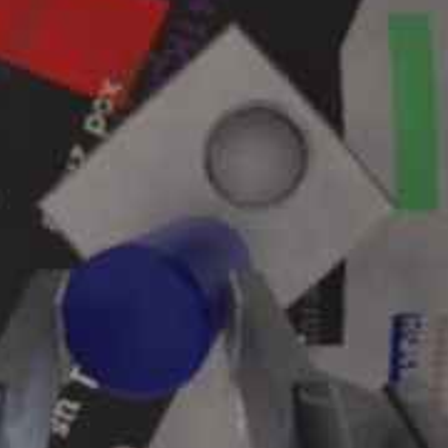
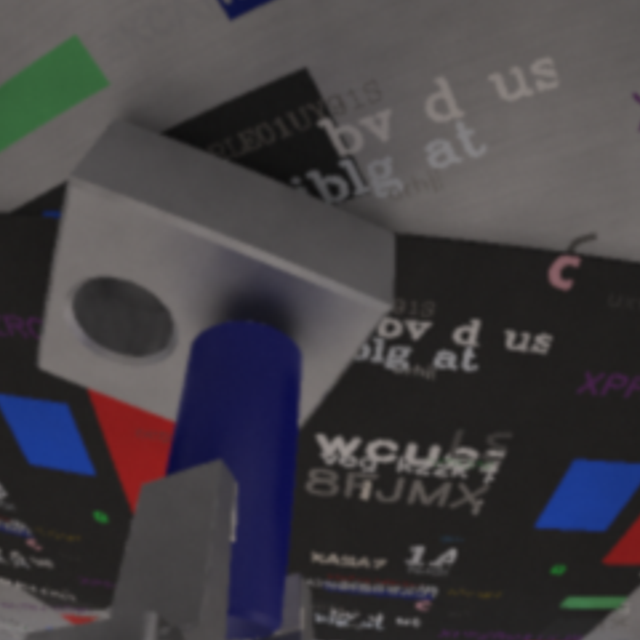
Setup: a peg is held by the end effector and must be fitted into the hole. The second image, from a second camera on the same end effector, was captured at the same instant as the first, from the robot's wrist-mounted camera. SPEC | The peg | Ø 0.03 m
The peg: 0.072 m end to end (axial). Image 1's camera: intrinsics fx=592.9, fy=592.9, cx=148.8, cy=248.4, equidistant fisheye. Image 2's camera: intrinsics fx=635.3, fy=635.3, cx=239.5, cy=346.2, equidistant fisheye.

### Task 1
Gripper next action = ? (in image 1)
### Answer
Swing the peg's back end 8° to the right, pivoting on its tip. Shift the peg 17 mm to the right and 33 mm toward the top of the picture. Then push it straight in.

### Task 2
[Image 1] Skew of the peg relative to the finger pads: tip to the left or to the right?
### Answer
right

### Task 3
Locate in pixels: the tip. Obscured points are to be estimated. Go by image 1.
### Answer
(202, 265)

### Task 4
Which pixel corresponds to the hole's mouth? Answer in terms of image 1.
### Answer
(259, 155)

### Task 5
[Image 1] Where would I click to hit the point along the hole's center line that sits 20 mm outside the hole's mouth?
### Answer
(263, 152)

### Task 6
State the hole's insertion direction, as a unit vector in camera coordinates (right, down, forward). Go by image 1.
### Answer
[0.13, -0.12, 0.98]

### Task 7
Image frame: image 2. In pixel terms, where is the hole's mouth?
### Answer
(119, 324)

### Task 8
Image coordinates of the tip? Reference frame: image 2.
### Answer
(246, 353)

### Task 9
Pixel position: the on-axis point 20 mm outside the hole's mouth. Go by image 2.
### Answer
(95, 376)

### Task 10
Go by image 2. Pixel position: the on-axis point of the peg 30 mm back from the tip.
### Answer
(233, 453)

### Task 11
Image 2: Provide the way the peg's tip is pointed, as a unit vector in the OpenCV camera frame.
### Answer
[0.11, -0.79, 0.60]

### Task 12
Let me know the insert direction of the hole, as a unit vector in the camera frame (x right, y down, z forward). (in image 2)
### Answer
[0.19, -0.70, 0.69]

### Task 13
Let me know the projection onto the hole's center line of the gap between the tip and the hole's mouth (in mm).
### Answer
5 mm

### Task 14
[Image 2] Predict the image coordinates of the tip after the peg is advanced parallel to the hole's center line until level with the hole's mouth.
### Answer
(250, 340)

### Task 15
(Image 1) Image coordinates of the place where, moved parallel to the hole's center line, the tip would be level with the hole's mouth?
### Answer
(202, 262)

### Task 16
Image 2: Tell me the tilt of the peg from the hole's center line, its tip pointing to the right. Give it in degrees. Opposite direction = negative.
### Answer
-6

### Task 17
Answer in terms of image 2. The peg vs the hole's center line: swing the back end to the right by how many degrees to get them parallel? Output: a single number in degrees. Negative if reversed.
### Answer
-6
